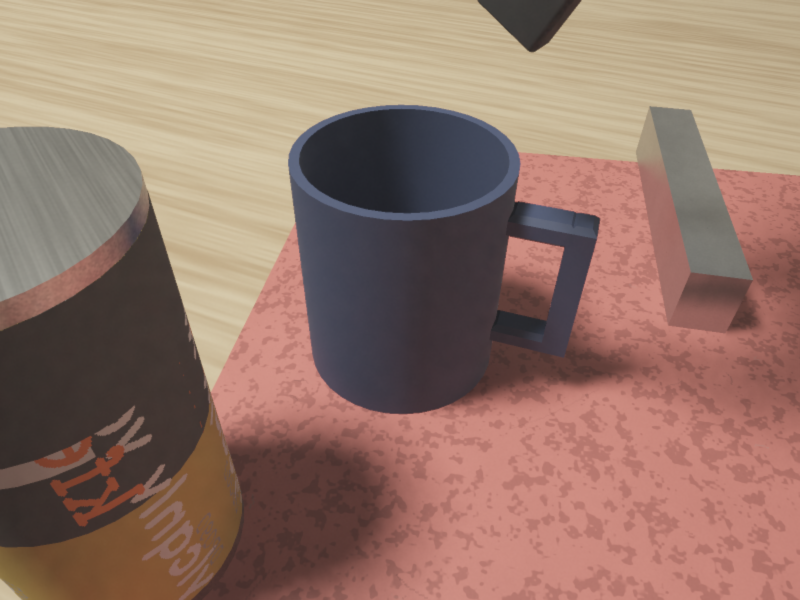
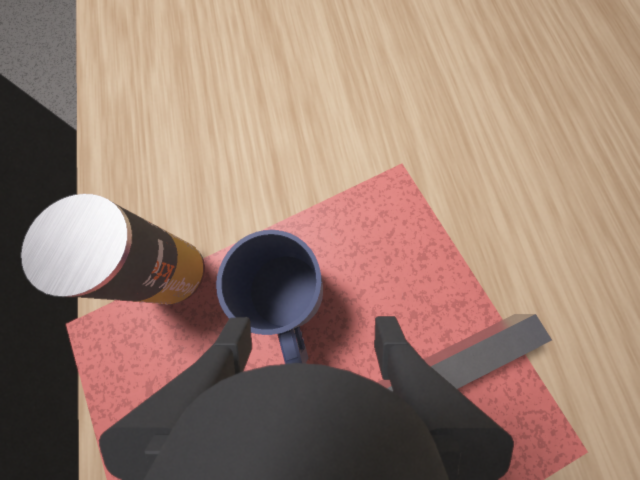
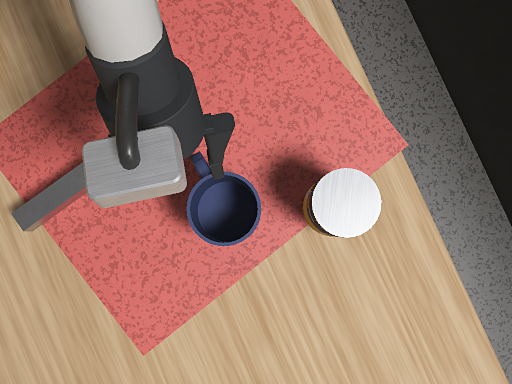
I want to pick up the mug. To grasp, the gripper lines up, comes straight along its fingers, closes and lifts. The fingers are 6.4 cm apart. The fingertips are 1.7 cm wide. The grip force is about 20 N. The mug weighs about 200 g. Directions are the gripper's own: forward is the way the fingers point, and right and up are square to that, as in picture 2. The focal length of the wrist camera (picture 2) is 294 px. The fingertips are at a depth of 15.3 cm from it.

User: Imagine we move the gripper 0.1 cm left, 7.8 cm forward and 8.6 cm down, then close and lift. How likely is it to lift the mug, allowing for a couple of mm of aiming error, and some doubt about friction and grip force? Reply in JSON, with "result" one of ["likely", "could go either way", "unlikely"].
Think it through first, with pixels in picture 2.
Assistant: Open fingertips: [280, 370] and [355, 369]
Their height above the table: 2.7 cm
Way in: clear.
The fingers overlap it by 0.1 cm from their tips.
They only catch its edge, so the first finger pushes it aside.
Answer: {"result": "unlikely"}

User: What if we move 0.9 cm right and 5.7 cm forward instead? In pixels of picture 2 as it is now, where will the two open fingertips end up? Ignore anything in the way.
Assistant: [283, 287] and [373, 286]

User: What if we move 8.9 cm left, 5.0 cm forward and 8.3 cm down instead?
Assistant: [161, 391] and [244, 391]

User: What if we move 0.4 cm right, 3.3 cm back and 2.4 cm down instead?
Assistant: [246, 424] and [393, 424]

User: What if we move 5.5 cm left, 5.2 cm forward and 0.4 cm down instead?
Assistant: [191, 297] and [282, 296]

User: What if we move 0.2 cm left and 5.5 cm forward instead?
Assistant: [267, 289] and [359, 288]

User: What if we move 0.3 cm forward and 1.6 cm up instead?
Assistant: [250, 302] and [374, 301]

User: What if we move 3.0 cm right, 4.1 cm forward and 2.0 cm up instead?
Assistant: [311, 268] and [412, 267]

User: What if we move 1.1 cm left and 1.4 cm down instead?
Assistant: [233, 355] and [352, 355]
